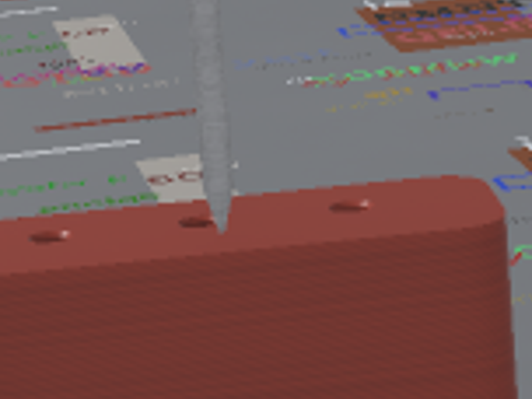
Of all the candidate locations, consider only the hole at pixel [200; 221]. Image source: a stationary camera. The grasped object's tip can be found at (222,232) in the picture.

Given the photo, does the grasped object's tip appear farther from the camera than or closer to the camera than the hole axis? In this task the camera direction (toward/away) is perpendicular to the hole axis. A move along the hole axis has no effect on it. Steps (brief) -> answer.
Leading end at (222,232), hole at (200,221)
Gap along the axis ≈ 1.0 mm
Pushed straight in, it lands at (222,241)
Its miss has a component of 21.5 px closer to the camera
Scale that way ≈ 2.11 px/mm
Offset = 21.5 / 2.11 = 10.2 mm
Final answer: Closer
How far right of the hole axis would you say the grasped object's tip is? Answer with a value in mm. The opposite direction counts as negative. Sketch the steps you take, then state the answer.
Leading end at (222,232), hole at (200,221)
Gap along the axis ≈ 1.0 mm
Pushed straight in, it lands at (222,241)
Its miss has a component of 20.8 px right
Scale that way ≈ 8.34 px/mm
Offset = 20.8 / 8.34 = 2.5 mm
Final answer: 2.5
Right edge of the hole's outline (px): (218,220)
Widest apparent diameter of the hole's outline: 37 px
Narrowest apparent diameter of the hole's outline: 9 px
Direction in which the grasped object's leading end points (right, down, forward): [0.09, 0.97, 0.24]
